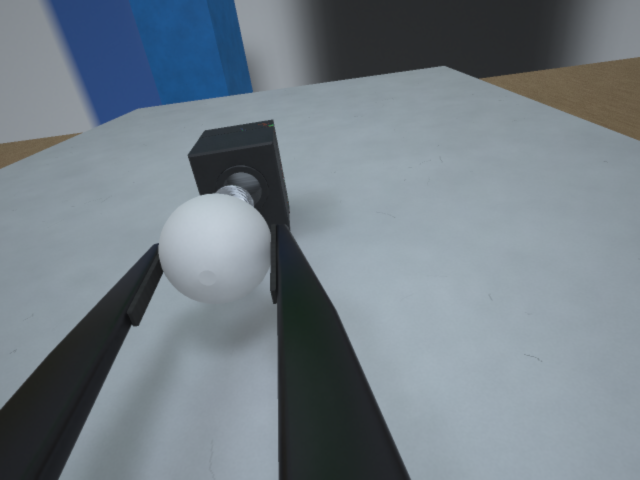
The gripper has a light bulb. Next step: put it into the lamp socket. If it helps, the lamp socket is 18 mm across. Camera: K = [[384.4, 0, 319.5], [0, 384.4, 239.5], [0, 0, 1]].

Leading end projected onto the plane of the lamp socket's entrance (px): [238, 181]
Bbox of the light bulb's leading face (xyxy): [213, 186, 252, 221]
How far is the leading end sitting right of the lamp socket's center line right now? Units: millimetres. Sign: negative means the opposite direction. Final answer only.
-2.5
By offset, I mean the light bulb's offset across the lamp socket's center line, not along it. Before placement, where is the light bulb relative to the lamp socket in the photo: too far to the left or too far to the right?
It's too far to the left.
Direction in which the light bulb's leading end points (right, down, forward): [-0.07, -0.45, 0.89]
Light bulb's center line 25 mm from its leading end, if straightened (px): [226, 232]
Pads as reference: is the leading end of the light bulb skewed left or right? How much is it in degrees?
2° right
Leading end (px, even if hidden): [233, 204]
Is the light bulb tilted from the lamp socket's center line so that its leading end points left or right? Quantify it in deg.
2° right
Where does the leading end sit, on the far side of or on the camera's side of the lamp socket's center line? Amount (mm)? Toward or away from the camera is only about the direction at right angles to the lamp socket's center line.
4.2 mm to the camera's side
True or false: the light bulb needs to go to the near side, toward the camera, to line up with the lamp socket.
False
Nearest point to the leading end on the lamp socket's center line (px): [237, 214]
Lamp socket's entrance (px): [242, 191]
